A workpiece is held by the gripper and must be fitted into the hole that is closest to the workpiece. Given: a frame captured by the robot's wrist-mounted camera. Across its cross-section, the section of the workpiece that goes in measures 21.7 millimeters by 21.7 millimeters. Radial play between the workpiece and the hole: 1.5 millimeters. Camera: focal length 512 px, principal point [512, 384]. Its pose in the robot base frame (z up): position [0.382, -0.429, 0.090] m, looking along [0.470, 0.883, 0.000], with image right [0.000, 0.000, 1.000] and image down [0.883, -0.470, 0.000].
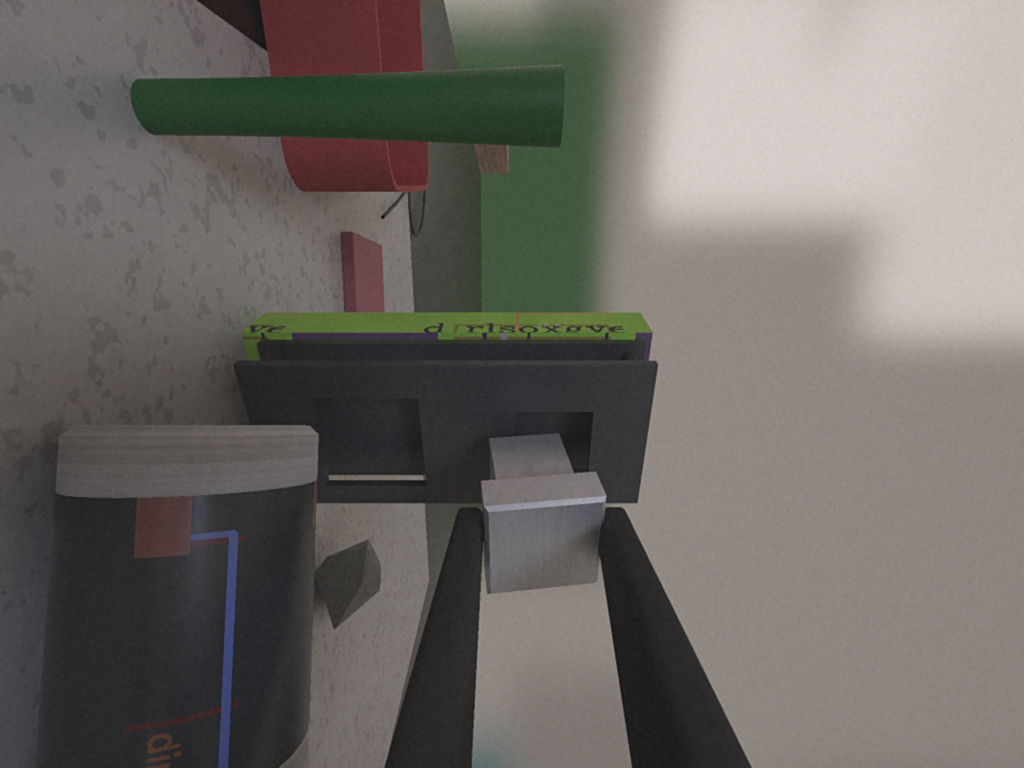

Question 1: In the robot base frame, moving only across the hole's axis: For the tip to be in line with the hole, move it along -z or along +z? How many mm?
+z, 9.7 mm
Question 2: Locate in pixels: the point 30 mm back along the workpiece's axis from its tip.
[540, 530]
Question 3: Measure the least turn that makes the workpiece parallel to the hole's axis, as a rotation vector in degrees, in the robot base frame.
[7, 0, 0]
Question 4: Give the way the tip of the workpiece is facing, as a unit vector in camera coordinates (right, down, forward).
[-0.13, -0.46, 0.88]
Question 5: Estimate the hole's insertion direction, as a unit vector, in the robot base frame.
[0.00, 1.00, 0.00]
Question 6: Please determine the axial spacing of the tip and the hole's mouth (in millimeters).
6.4 mm
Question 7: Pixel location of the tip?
[523, 463]
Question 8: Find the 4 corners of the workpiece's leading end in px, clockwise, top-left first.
[490, 438], [557, 433], [554, 486], [491, 491]
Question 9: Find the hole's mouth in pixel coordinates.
[553, 444]
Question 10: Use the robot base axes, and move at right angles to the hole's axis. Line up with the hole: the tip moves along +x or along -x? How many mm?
-x, 2.9 mm
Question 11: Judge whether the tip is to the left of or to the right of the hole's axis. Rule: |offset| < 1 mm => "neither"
left
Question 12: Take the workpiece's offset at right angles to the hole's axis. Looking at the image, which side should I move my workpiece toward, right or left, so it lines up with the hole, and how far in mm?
Right, 9.9 mm
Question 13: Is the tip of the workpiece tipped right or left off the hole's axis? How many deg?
left, 7°
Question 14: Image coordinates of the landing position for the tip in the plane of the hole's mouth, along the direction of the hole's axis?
[523, 451]
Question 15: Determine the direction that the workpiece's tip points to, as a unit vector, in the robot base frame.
[0.00, 0.99, -0.13]
